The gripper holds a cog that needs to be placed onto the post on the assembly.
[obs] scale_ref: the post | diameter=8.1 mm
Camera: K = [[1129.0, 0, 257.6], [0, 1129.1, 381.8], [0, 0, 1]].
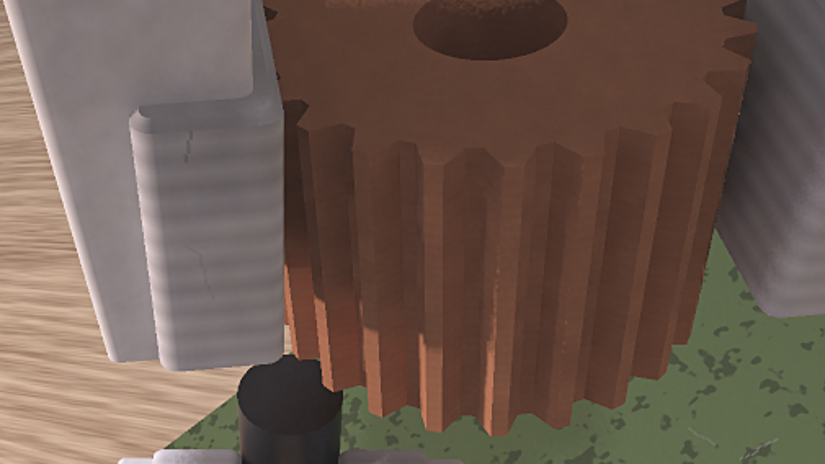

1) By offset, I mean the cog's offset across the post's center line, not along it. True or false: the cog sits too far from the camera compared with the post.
True

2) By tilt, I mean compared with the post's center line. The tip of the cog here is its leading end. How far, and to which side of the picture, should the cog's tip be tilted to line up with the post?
6° to the left

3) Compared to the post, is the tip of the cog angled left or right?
Right.

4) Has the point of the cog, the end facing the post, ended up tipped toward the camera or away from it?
Toward the camera

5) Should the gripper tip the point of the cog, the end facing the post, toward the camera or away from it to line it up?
Away from it

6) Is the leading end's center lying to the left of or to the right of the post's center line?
right

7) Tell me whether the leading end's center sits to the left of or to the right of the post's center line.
right
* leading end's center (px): [480, 282]
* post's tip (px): [290, 393]
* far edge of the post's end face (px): [296, 354]
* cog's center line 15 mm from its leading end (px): [486, 92]
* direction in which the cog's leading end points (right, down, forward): [0.11, 0.70, 0.71]
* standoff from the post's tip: 10.4 mm
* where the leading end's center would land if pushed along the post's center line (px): [462, 380]
